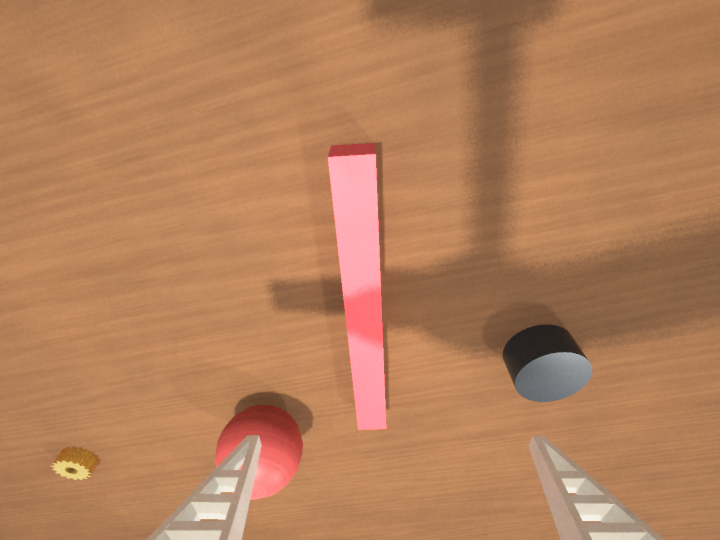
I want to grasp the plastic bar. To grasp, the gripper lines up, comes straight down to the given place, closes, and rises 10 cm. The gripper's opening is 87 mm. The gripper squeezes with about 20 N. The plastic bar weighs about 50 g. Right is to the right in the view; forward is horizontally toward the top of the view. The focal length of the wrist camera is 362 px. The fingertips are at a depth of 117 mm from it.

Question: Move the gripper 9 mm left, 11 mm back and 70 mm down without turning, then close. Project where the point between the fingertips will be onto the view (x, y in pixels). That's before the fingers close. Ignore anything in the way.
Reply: (364, 321)

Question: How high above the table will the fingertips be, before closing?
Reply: 20 mm

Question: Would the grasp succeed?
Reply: No.

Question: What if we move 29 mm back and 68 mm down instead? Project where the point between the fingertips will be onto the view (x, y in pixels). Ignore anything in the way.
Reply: (382, 350)

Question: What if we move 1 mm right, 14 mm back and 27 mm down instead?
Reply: (390, 398)
